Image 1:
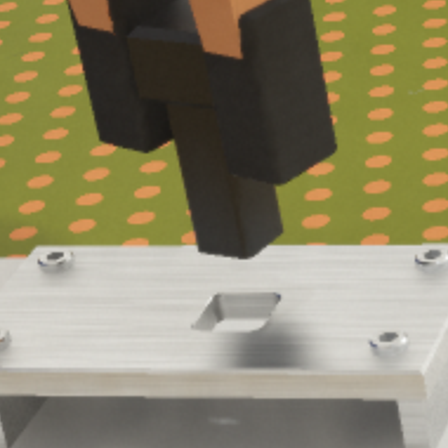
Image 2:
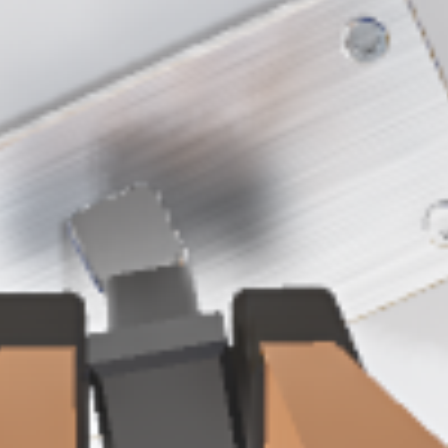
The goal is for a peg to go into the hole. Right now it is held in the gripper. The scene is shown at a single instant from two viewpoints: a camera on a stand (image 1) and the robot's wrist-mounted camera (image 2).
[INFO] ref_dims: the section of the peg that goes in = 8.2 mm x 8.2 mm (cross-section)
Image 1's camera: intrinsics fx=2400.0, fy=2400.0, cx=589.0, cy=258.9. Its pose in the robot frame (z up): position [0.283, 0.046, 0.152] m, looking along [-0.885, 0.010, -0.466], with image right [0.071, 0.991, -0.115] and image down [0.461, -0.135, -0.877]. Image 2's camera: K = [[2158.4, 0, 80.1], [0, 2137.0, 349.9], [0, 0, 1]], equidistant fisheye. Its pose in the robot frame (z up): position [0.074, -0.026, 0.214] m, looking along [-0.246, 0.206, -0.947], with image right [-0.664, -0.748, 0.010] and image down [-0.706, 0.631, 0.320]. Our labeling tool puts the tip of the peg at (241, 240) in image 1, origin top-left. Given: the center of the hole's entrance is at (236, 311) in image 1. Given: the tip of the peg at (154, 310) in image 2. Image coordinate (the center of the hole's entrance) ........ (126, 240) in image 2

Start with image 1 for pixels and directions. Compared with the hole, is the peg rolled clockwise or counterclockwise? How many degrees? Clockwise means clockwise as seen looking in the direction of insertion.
Clockwise, 15°
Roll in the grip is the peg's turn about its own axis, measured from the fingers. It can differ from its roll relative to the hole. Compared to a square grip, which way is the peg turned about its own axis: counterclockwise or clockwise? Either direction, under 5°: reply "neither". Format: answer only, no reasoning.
Counterclockwise
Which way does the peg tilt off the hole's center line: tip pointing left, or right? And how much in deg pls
0°
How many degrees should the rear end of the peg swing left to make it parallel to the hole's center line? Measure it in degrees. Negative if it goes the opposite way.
0
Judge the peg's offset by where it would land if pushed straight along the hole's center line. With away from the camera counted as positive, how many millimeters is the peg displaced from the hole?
4.9 mm
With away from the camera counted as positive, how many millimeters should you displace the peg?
-4.9 mm
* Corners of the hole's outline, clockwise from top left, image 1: (214, 293), (283, 293), (259, 330), (189, 329)
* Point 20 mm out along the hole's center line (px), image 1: (205, 162)
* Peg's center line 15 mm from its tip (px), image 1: (217, 128)
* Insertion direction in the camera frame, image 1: [0.11, 0.88, 0.47]
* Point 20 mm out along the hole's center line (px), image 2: (133, 303)
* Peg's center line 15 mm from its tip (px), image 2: (161, 362)
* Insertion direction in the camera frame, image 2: [-0.01, -0.32, 0.95]
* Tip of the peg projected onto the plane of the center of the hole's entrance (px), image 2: (151, 289)
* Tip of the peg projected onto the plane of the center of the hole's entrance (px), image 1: (251, 289)
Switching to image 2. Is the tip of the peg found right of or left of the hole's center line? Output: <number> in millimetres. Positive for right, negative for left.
1.7
